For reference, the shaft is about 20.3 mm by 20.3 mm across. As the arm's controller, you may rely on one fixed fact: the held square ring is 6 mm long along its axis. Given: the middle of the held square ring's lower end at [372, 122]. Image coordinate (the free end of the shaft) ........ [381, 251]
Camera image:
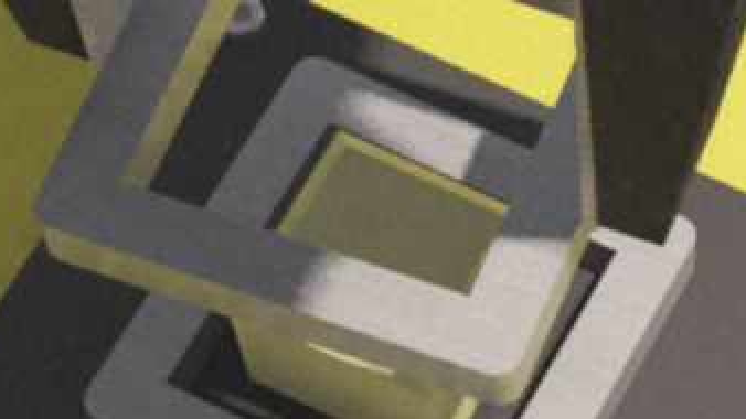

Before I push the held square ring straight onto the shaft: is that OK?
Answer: No. Twist the held square ring 7 deg clockwise, as seen from its rear end. Move the held square ring 6.2 mm closer to the camera. Then push it straight on.
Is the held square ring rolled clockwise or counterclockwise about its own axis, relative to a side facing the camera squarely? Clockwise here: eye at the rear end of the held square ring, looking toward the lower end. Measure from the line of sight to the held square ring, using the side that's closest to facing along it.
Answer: clockwise
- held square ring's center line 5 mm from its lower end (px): [366, 91]
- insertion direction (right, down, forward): [0.00, 0.36, 0.93]
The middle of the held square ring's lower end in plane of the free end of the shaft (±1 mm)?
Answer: no
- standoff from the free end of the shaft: 11.1 mm
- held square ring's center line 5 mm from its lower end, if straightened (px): [366, 91]
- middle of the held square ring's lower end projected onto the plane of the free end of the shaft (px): [383, 188]
